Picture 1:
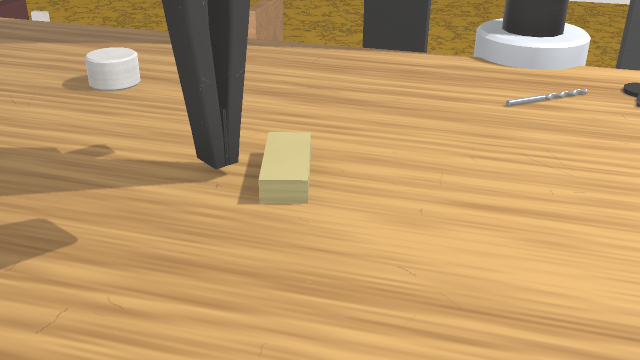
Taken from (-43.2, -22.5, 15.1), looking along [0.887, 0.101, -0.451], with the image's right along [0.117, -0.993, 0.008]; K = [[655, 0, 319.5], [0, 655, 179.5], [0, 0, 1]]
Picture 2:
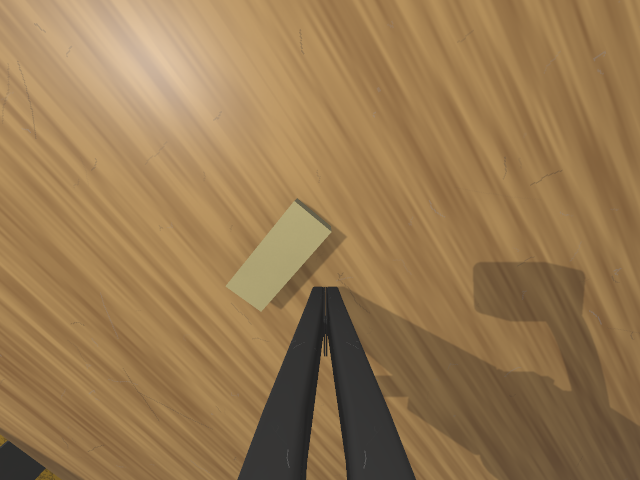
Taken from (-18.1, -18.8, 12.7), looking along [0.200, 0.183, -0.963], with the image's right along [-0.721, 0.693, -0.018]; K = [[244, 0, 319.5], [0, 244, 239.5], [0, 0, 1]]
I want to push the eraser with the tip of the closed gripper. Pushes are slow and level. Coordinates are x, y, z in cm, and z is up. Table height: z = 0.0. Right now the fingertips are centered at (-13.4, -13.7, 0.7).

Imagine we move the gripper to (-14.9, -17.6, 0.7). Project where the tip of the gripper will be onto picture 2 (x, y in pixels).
(295, 234)

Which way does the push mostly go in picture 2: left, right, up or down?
up

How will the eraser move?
It slides, and turns counterclockwise by about 35° (seen from above).

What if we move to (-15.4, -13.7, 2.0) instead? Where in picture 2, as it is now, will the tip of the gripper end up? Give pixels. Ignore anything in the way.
(355, 291)
